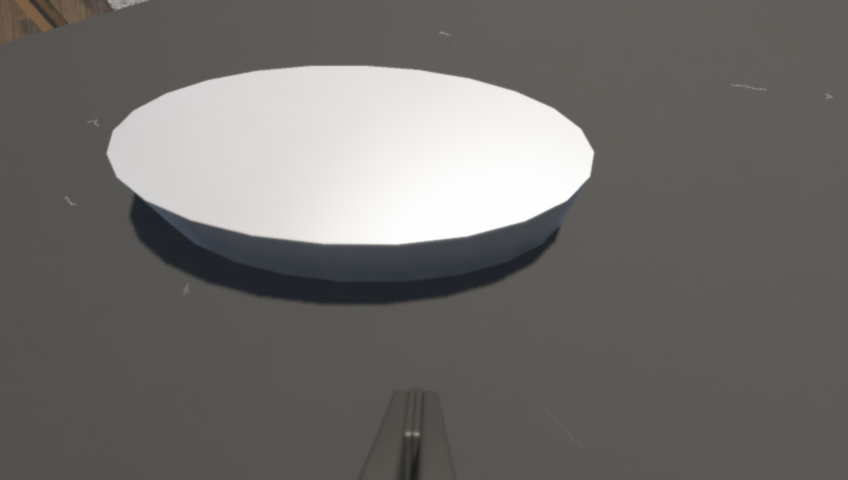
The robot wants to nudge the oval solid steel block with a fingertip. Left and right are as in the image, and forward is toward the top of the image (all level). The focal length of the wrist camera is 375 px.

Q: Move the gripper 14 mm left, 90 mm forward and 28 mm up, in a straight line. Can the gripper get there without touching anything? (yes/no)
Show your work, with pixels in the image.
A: Path of the gripper's tip: (415, 407) to (378, 129)
Height above the table: 8 mm to 36 mm
After 43 mm, a finger hits the oval solid steel block at (393, 251).
Answer: no

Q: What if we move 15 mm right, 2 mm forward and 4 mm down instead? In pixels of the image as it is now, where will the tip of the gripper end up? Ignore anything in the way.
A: (463, 401)

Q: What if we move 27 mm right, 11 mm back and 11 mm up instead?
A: (514, 446)

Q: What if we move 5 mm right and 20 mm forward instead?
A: (430, 342)
